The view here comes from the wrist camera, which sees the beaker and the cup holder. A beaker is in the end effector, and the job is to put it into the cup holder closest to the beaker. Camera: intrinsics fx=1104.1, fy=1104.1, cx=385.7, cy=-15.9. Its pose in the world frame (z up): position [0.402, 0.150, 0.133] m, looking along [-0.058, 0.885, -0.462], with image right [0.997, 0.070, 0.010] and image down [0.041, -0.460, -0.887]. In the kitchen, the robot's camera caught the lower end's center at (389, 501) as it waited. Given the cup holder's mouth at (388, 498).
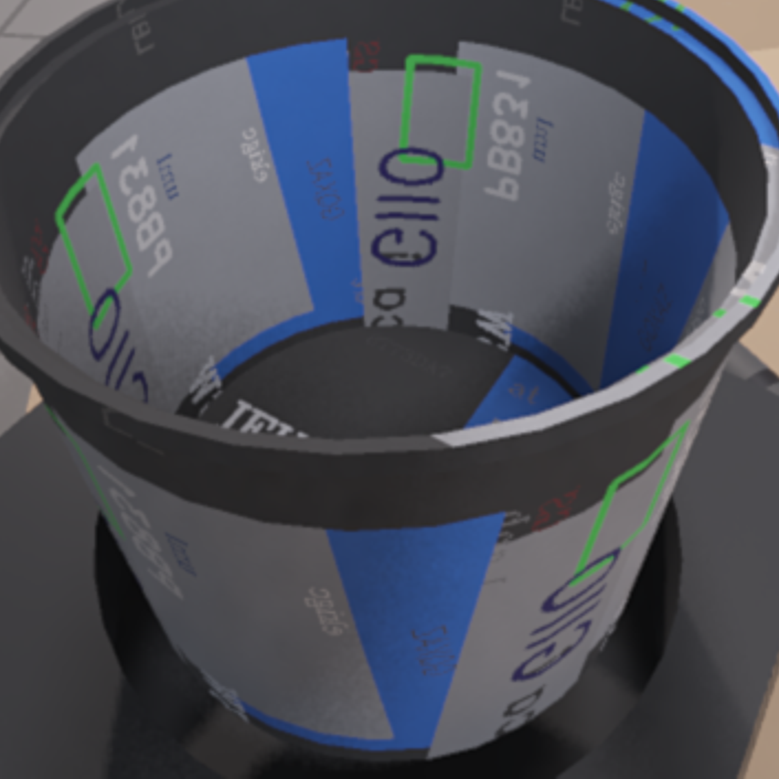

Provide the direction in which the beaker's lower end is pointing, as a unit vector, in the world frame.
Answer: [0.04, 0.00, -1.00]

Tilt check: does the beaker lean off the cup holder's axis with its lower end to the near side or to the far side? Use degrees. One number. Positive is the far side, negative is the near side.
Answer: 0

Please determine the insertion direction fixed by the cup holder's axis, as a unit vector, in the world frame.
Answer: [0.00, 0.00, -1.00]

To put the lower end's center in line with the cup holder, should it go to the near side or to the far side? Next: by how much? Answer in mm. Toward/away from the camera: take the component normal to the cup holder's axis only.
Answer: far side, 1.2 mm

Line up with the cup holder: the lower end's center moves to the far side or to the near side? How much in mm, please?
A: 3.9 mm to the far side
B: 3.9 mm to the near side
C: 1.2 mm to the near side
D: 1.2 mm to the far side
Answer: D

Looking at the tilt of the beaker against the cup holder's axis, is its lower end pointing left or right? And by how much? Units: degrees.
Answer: right, 2 degrees

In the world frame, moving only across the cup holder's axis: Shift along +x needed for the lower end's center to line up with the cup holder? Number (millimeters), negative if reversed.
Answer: -0.3

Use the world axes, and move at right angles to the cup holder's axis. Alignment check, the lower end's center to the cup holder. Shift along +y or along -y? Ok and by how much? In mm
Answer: +y, 1.2 mm

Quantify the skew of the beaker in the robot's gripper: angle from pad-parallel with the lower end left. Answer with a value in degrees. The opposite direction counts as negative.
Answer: -2

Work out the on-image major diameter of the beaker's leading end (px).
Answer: 486 px

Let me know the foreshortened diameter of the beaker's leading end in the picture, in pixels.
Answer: 433 px

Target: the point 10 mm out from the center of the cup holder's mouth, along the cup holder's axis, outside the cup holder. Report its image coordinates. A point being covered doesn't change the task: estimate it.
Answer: (389, 434)

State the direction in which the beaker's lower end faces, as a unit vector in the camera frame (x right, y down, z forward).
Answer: [0.03, 0.89, 0.46]

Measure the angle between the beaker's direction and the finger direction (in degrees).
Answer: 75 degrees

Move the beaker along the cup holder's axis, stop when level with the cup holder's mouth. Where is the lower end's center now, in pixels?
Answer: (389, 508)

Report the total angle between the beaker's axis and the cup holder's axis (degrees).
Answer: 2 degrees
